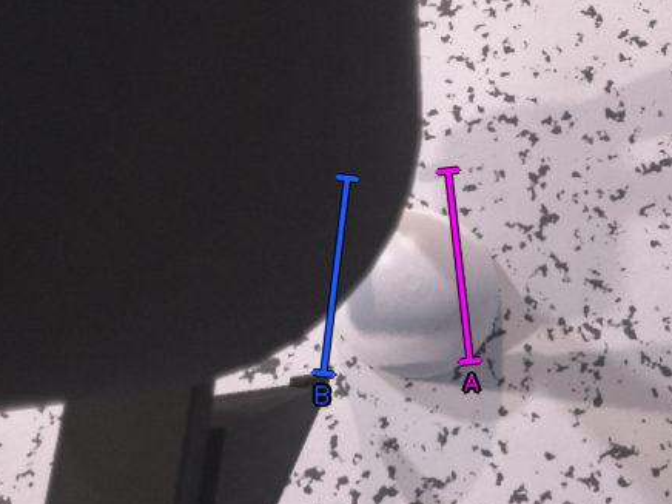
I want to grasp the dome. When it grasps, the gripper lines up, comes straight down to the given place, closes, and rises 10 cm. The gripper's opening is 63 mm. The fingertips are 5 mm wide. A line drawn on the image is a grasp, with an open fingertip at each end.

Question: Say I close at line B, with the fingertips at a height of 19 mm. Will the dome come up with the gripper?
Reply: No.
